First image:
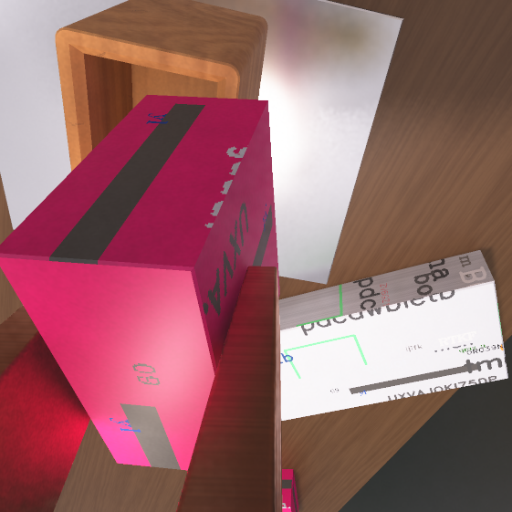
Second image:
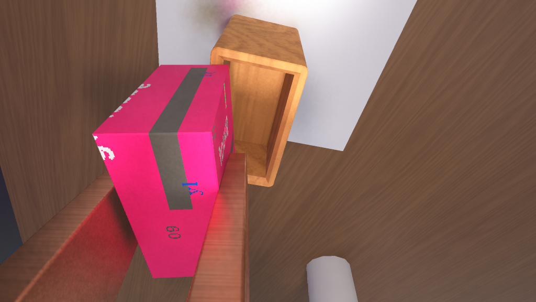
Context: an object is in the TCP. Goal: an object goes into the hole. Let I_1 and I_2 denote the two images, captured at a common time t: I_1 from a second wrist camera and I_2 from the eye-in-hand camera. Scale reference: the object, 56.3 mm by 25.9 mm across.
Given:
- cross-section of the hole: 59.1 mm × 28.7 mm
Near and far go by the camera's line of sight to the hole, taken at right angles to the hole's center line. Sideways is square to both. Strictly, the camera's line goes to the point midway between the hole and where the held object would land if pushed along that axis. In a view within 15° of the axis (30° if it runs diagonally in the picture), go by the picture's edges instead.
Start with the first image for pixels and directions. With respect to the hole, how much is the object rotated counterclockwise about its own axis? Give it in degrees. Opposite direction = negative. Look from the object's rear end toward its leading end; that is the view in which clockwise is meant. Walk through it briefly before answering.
Across its leading end, its midline runs from (173, 205) to (275, 211)
Matched to the hole, that would run from (172, 196) to (274, 219)
So it's rolled about 11° counterclockwise
Final answer: 11
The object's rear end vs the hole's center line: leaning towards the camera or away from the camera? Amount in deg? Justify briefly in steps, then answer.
If it were straight, the object would be seen about 32° from end-on
It's seen about 38° from end-on
Its rear end leans 38 - 32 = 6° away from the camera, so its leading end points towards the camera
Final answer: Away, 6°
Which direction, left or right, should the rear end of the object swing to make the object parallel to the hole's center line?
Right
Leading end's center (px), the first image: (224, 208)
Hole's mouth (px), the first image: (150, 191)
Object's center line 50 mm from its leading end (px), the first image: (151, 376)
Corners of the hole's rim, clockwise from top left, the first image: (79, 55), (216, 85), (200, 288), (100, 271)
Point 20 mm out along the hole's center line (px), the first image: (121, 234)
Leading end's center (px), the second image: (204, 128)
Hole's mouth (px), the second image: (247, 130)
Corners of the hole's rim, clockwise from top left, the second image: (222, 61), (294, 76), (265, 180), (211, 171)
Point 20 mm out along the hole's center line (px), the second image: (243, 158)
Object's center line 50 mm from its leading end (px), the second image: (178, 213)
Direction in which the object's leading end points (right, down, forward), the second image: [-0.05, -0.56, 0.83]
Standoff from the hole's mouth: 3.1 mm
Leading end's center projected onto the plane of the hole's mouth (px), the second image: (205, 124)
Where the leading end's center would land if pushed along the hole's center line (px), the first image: (226, 202)
